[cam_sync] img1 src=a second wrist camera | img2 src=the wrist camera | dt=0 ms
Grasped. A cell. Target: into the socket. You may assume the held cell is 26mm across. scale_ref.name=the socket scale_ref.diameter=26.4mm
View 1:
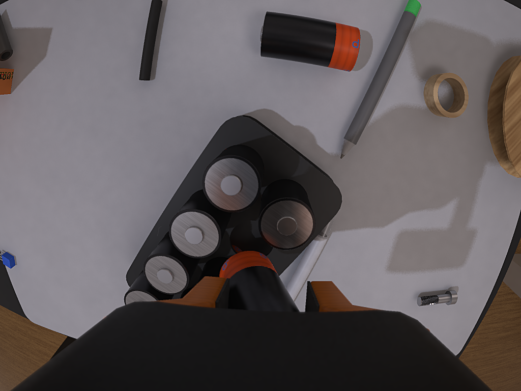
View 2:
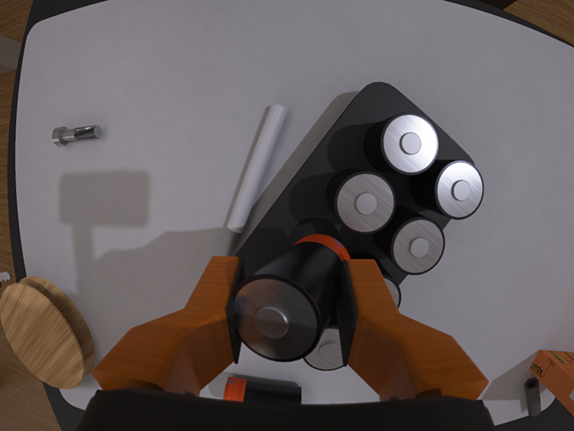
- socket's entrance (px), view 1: [251, 241]
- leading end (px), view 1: [246, 274]
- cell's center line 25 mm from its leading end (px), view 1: [260, 307]
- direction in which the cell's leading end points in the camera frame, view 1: [-0.27, -0.31, 0.91]
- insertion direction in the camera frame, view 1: [0.05, -0.30, 0.95]
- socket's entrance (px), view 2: [314, 242]
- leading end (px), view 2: [319, 265]
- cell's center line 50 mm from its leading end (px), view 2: [272, 321]
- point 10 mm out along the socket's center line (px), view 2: [315, 248]
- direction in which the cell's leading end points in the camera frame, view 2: [0.33, -0.14, 0.93]
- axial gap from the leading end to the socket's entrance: 35 mm
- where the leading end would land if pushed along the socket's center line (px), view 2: [314, 243]
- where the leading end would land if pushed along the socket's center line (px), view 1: [251, 241]
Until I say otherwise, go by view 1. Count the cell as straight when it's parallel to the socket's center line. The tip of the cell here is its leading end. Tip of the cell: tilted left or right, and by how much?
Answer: Left by 18.0°
